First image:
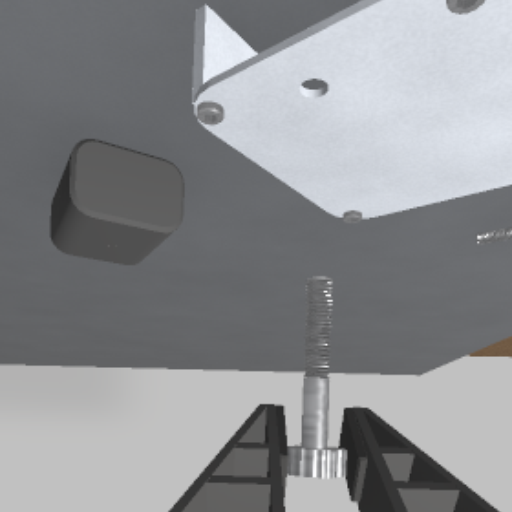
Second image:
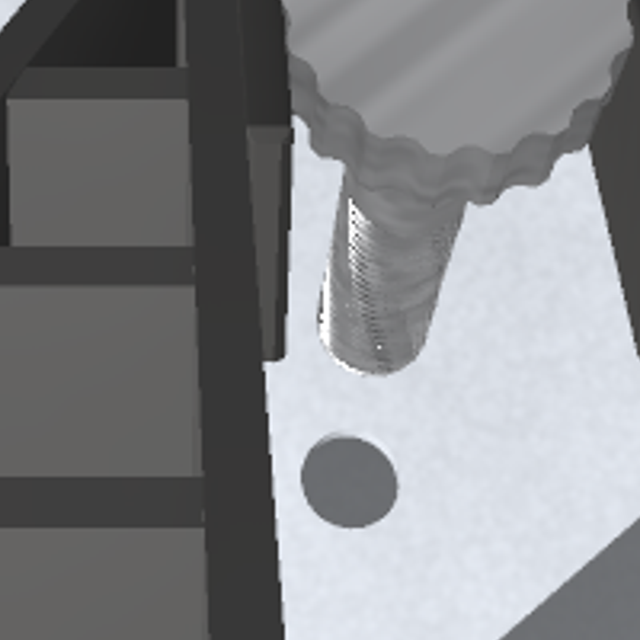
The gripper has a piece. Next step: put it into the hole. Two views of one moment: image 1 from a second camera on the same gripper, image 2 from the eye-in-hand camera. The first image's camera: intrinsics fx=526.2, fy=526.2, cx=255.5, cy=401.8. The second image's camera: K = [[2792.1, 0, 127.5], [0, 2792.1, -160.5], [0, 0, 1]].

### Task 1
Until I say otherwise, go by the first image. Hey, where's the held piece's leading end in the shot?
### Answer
[319, 279]
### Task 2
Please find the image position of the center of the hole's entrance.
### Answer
[313, 88]
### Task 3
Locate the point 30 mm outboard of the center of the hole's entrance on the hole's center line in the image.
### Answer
[309, 240]
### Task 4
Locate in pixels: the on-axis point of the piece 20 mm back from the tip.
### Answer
[316, 387]
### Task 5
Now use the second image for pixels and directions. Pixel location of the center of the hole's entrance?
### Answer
[350, 478]
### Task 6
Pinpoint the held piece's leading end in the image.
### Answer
[371, 325]
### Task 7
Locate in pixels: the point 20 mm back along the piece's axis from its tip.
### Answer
[411, 162]
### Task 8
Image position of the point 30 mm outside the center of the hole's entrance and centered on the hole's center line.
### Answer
[395, 332]
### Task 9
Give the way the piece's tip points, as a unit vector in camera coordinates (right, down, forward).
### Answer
[0.00, 0.46, 0.89]
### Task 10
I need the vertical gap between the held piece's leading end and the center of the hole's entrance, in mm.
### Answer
38.0
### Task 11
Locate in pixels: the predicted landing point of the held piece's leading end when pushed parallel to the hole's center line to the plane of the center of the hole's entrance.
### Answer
[319, 513]
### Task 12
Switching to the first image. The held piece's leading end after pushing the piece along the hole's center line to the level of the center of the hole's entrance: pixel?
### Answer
[325, 82]
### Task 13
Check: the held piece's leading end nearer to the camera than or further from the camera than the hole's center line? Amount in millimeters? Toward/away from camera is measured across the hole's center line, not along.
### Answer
1.7 mm nearer
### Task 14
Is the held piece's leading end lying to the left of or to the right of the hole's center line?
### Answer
Right
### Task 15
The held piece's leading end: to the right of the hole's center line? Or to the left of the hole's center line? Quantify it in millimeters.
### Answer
2.1 mm right
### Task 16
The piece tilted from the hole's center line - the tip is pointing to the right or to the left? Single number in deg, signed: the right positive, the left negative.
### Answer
0
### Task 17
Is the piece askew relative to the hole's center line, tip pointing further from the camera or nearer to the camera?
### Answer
Nearer
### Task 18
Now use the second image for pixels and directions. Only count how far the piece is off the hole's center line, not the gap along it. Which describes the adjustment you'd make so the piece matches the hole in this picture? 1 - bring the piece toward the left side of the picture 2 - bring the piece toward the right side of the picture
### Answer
2
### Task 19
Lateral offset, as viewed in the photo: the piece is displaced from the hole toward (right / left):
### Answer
Left
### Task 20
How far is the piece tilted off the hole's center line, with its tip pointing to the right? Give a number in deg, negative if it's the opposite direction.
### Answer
0
